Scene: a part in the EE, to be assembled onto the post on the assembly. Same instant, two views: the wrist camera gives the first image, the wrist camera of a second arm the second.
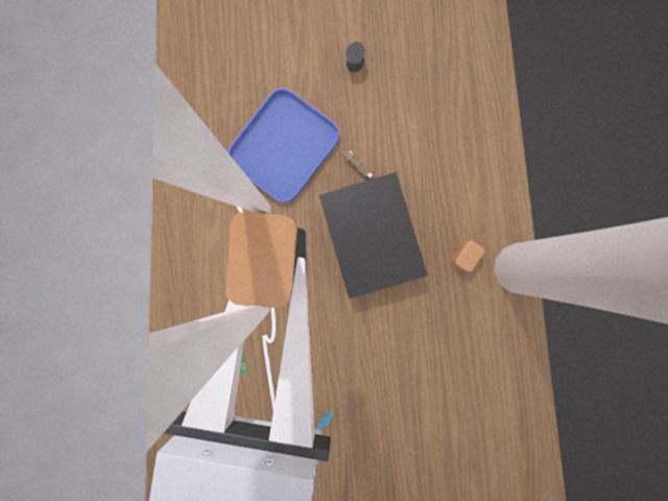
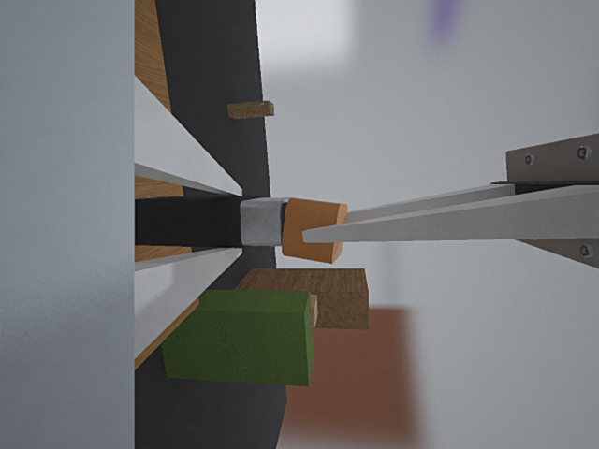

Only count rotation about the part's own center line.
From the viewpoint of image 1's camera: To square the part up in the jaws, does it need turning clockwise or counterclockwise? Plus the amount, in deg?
4° counterclockwise
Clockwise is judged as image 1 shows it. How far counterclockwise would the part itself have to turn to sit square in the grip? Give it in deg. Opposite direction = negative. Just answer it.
4
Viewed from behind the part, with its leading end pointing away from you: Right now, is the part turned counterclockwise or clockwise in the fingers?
Clockwise
